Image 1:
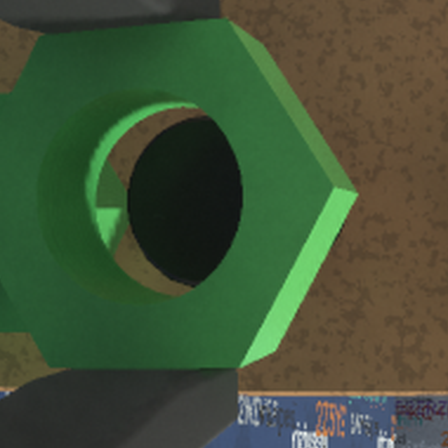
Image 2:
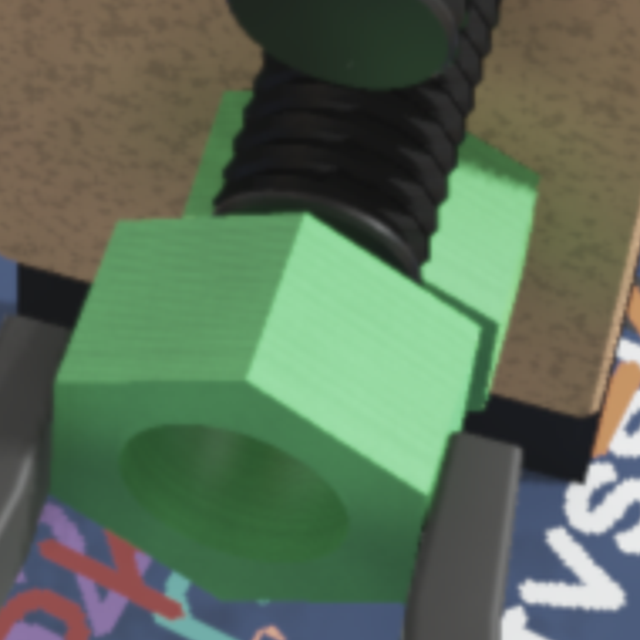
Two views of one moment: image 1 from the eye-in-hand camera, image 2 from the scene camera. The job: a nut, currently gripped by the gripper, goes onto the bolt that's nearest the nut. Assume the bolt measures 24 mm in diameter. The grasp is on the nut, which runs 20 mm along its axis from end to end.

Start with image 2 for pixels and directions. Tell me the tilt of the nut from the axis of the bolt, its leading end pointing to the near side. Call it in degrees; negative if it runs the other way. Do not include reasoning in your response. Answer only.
-4

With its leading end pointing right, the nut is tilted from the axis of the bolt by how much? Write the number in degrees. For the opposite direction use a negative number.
2

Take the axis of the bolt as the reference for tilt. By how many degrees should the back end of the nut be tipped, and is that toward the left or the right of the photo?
2°, toward the right.
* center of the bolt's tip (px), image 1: (204, 201)
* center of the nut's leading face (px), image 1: (185, 201)
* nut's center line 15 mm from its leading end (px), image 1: (150, 197)
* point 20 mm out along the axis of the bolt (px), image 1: (151, 201)
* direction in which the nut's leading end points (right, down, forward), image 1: [0.34, 0.03, 0.94]
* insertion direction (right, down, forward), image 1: [0.40, 0.01, 0.91]
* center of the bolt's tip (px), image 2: (311, 262)
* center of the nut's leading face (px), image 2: (290, 329)
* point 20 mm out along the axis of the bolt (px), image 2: (259, 428)
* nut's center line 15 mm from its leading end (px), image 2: (248, 449)
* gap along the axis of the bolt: 0.83 cm
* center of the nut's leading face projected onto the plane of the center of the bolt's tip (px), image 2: (311, 262)
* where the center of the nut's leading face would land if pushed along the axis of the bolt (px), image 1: (205, 201)
